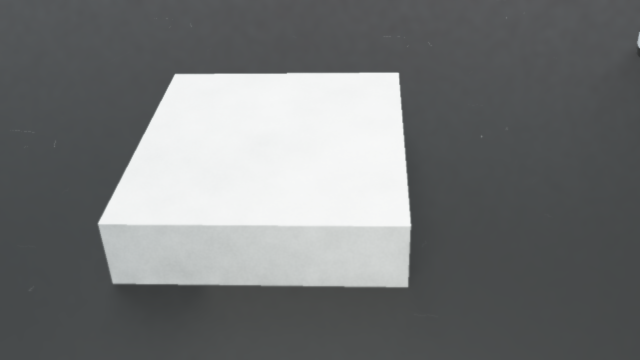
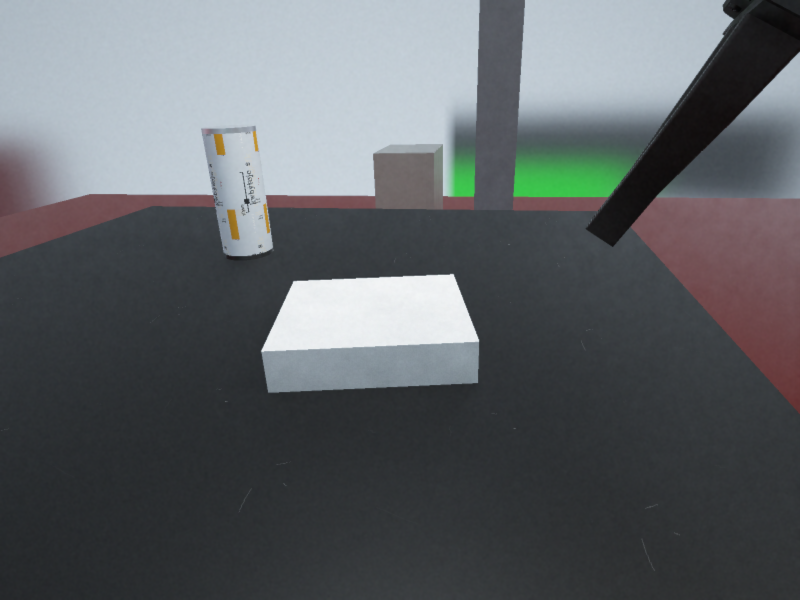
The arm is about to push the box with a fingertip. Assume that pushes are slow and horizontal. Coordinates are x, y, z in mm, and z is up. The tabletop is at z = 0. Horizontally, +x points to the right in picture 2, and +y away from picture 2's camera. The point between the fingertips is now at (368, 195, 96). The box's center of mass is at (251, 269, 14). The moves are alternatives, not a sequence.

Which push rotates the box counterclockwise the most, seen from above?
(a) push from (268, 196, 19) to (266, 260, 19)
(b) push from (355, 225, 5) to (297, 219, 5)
(a)

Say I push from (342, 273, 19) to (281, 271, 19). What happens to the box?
It slides along with almost no turn.

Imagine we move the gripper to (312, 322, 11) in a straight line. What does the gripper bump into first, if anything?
The box
